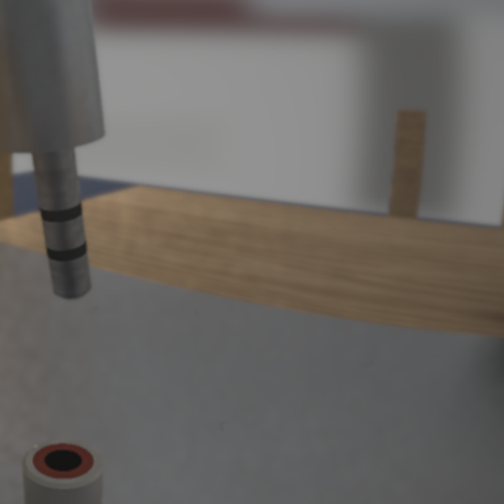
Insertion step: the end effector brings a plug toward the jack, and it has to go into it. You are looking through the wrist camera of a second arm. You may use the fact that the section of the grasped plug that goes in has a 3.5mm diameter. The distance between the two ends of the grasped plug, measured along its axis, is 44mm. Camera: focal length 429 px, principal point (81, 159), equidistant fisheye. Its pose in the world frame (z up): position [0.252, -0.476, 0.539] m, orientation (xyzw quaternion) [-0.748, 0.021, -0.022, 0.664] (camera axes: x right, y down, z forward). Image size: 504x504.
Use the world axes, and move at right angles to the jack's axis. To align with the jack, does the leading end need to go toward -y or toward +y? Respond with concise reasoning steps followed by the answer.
Move to the right ≈ -0.8 mm, along [1.00, -0.04, -0.02]
Move further from the camera ≈ 1.1 mm, along [0.04, 0.99, -0.14]
y: -0.8 × -0.04 + 1.1 × 0.99 = 1.1 mm
So: +y
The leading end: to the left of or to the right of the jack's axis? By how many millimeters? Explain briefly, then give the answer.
Leading end at (73, 292), jack at (63, 460)
Gap along the axis ≈ 20.1 mm
Pushed straight in, it lands at (70, 466)
Its miss has a component of 7.7 px to the right
Scale that way ≈ 9.49 px/mm
Offset = 7.7 / 9.49 = 0.8 mm
So: 0.8 mm right
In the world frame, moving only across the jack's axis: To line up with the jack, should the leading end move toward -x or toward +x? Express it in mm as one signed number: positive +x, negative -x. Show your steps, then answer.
Move to the right ≈ -0.8 mm, along [1.00, -0.04, -0.02]
Move further from the camera ≈ 1.1 mm, along [0.04, 0.99, -0.14]
x: -0.8 × 1.0 + 1.1 × 0.04 = -0.8 mm
So: -0.8
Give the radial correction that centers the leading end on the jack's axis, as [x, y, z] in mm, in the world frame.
[-0.8, 1.2, -0.1]
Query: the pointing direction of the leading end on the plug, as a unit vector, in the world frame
[0.13, 0.12, -0.98]
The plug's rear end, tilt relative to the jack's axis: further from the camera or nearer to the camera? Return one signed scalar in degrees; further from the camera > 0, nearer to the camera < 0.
-15
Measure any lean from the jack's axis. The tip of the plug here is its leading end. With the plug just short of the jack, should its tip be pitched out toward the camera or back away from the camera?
Out toward the camera
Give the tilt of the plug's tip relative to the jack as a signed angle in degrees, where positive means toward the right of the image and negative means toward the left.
+8°
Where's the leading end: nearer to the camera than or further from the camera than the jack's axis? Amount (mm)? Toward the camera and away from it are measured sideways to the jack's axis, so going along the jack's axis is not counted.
1.1 mm nearer
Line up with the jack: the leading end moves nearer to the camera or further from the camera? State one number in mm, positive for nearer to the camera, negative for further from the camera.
-1.1
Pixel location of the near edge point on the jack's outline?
(63, 471)
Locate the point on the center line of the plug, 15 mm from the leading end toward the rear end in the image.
(49, 127)
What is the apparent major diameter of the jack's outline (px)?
38
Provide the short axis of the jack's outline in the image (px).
22
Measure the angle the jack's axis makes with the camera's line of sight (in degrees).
51
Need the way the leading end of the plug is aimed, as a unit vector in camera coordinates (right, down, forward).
[0.12, 0.96, 0.24]
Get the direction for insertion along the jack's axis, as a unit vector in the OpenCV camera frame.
[-0.02, 1.00, -0.02]
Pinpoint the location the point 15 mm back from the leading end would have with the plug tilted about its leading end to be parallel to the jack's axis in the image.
(76, 124)
